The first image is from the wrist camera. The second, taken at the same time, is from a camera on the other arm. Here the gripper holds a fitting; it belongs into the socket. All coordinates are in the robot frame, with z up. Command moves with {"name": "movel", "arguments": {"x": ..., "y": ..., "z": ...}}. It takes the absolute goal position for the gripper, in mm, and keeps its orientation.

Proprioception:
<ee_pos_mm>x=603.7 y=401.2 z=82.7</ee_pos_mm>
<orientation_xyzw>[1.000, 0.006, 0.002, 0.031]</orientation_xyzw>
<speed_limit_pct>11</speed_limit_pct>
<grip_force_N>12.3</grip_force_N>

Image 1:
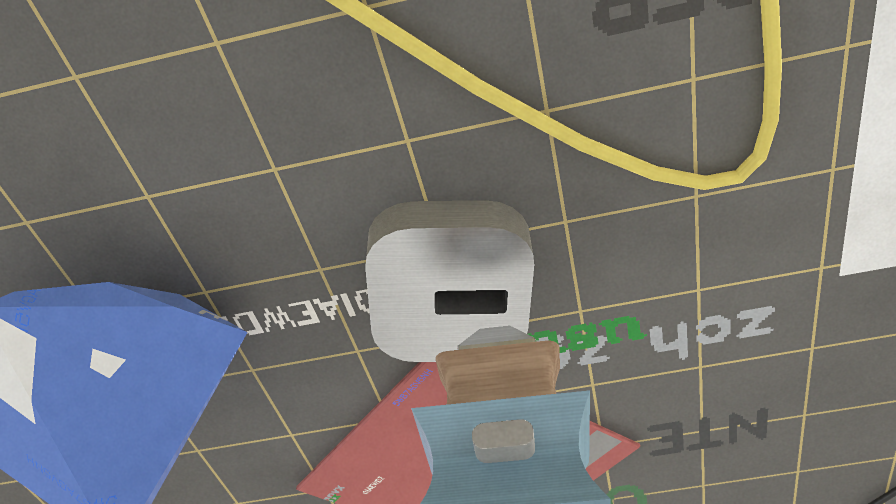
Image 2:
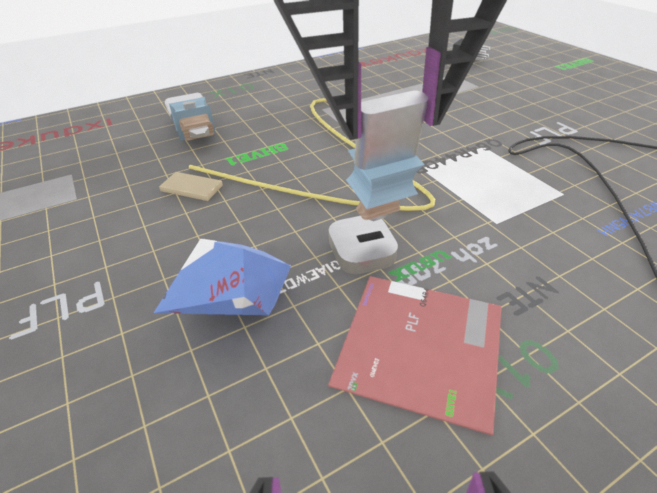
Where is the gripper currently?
x=603.7 y=401.2 z=82.7

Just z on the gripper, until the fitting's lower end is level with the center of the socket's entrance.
{"name": "movel", "arguments": {"x": 603.7, "y": 401.2, "z": 71.5}}
